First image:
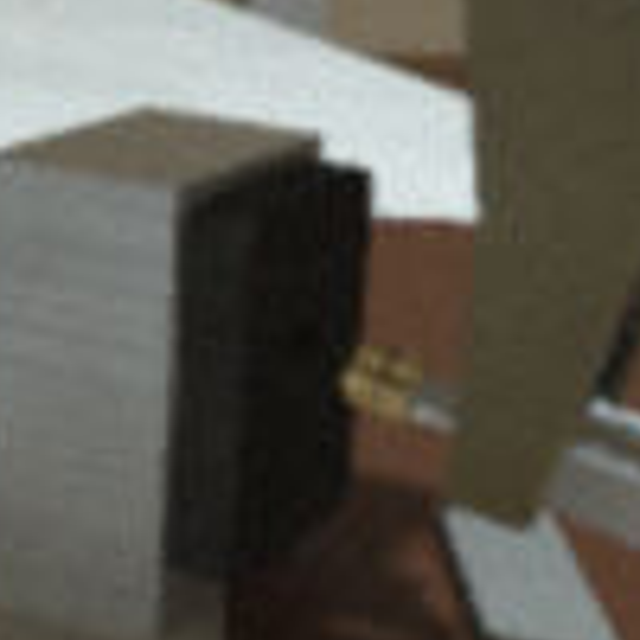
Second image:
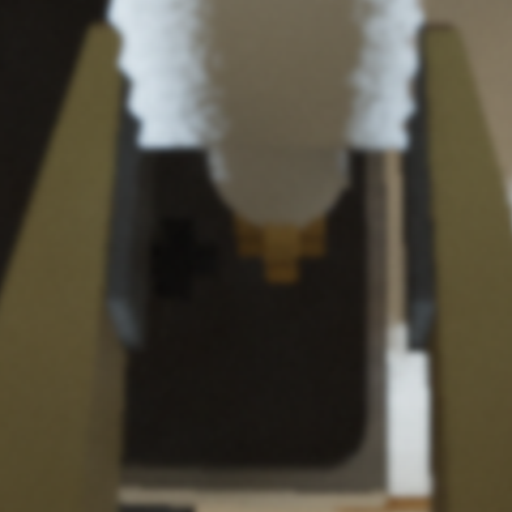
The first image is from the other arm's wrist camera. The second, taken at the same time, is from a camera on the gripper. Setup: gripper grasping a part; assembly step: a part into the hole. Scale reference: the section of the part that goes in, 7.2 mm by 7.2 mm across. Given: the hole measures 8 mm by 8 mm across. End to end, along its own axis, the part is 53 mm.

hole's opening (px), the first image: (303, 338)
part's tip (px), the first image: (356, 369)
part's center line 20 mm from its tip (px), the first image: (507, 428)
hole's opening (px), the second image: (175, 258)
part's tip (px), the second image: (282, 243)
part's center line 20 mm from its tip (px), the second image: (276, 142)
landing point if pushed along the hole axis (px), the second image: (286, 270)
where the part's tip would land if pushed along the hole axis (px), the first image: (269, 351)

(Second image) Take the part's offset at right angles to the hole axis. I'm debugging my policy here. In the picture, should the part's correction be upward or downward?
Upward

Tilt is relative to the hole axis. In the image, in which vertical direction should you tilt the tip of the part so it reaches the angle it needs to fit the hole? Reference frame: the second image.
Up

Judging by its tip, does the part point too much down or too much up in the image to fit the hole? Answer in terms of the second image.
down

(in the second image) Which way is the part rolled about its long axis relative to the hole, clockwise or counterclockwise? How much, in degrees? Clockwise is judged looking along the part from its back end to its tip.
0°

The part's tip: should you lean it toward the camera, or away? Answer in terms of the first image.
away
